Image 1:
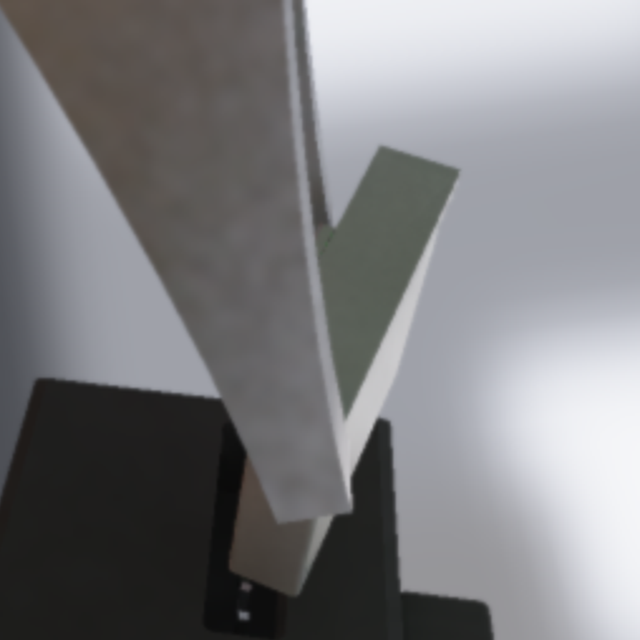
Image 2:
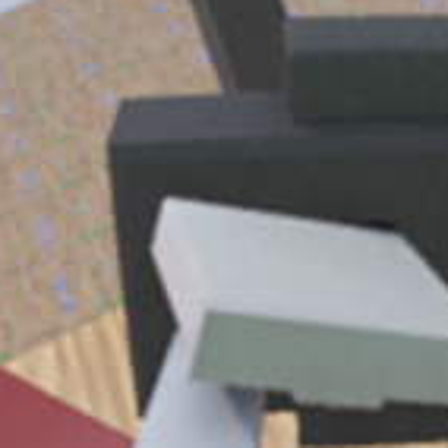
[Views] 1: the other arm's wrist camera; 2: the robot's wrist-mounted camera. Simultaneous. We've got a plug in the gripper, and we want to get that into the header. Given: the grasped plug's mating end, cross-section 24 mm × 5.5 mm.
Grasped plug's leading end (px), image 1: [316, 465]
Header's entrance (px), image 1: [251, 520]
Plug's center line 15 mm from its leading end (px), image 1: [346, 340]
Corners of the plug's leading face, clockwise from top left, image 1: [334, 349], [397, 371], [296, 600], [226, 571]
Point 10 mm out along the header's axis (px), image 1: [265, 427]
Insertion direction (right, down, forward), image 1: [-0.03, 0.79, 0.61]
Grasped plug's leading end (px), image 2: [281, 243]
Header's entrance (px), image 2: [281, 253]
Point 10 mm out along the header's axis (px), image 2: [285, 301]
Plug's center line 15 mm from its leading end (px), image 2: [329, 319]
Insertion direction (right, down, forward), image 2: [-0.10, -0.45, 0.89]
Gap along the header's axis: 7 mm
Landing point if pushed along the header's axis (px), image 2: [278, 214]
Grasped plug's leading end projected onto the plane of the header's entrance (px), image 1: [305, 526]
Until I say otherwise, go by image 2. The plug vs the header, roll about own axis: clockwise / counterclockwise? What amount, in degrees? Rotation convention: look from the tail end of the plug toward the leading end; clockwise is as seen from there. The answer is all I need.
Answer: 18° clockwise
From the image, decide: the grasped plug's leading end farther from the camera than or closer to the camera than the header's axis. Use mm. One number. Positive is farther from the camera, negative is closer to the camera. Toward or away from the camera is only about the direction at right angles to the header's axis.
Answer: -4
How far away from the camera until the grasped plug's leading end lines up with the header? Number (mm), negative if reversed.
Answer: +4
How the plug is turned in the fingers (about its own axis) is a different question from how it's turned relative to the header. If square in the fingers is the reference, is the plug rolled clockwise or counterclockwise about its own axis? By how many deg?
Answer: 18° clockwise
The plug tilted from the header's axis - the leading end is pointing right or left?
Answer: Left
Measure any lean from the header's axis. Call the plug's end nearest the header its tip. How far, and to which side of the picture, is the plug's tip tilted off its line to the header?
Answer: 13° to the left
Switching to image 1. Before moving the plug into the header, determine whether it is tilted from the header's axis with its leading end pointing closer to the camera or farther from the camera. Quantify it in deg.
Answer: 13° farther
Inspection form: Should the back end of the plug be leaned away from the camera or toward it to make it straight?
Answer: The back end should be leaned 13° away from the camera.
